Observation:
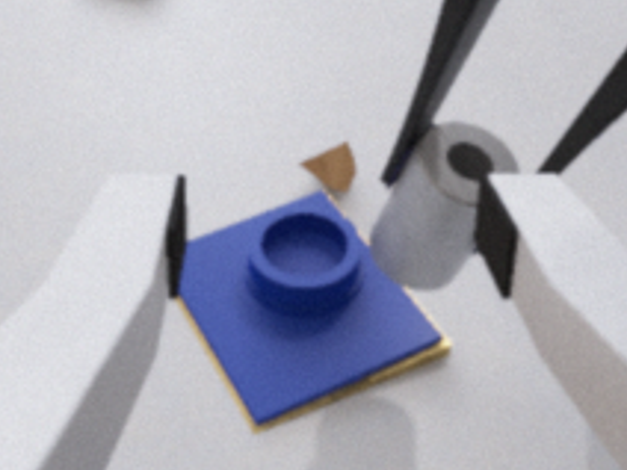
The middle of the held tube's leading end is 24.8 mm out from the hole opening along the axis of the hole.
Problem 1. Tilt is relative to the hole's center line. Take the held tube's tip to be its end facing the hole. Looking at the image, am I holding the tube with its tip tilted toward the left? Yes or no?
Yes
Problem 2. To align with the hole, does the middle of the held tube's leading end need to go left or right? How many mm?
37.3 mm left
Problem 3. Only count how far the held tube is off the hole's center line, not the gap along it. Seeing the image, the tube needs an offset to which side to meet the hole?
The left
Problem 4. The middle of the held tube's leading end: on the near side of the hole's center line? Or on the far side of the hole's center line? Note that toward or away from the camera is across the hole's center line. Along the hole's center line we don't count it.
near side
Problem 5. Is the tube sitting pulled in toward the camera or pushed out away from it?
Pulled in toward the camera, 22.2 mm.
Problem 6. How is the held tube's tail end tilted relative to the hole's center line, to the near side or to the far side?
near side
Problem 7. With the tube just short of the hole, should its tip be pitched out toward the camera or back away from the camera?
Out toward the camera
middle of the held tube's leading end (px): [415, 249]
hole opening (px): [304, 243]
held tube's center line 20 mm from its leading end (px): [437, 214]
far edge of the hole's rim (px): [308, 213]
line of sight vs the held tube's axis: 39.3°
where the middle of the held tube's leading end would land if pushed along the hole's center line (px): [408, 299]
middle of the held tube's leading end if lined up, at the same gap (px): [305, 193]
